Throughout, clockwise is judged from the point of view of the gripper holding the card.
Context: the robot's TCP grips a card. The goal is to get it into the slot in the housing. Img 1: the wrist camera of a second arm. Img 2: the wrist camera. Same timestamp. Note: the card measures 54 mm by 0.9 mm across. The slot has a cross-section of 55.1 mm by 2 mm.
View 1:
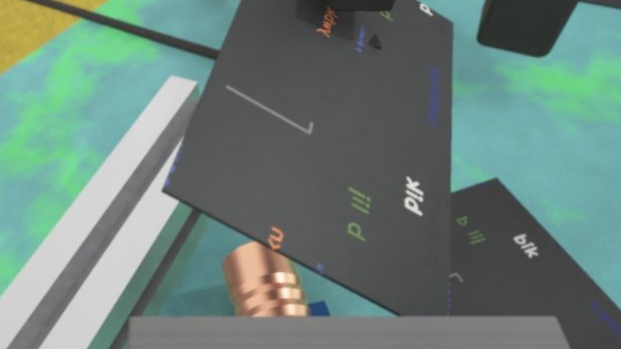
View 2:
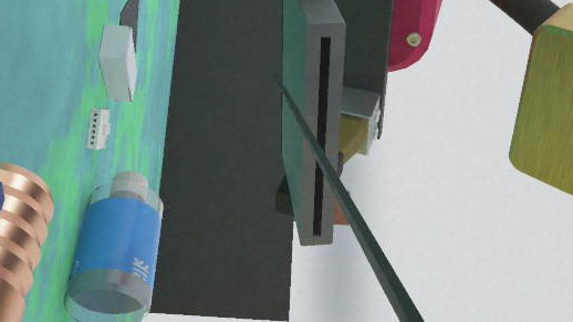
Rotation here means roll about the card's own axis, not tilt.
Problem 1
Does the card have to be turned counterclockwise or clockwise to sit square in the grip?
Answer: clockwise

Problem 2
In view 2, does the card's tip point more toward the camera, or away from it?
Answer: away
